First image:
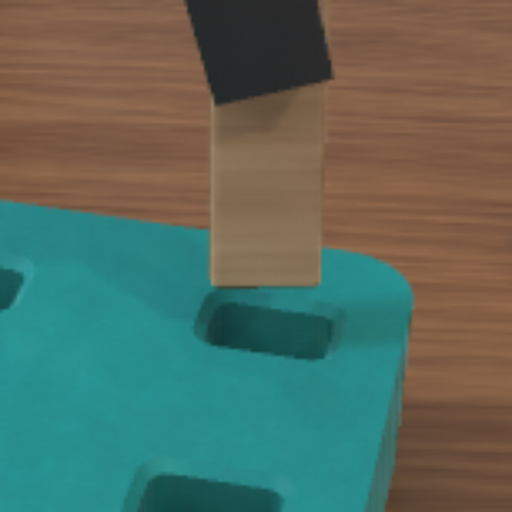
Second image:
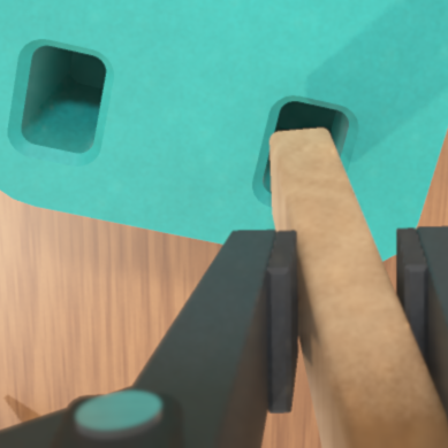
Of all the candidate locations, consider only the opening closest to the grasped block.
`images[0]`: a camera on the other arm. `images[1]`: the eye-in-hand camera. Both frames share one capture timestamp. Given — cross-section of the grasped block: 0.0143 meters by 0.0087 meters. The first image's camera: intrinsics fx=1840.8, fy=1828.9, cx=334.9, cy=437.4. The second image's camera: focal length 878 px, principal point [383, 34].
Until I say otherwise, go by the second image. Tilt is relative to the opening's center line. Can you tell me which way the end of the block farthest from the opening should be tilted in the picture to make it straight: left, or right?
Left
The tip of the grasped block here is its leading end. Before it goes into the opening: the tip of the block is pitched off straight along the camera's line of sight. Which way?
Away from the lens
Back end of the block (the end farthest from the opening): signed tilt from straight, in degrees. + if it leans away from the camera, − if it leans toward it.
-1.9°
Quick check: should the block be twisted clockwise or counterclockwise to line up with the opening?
clockwise
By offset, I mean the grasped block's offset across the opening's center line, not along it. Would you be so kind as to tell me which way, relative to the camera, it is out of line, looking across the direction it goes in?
Toward the camera
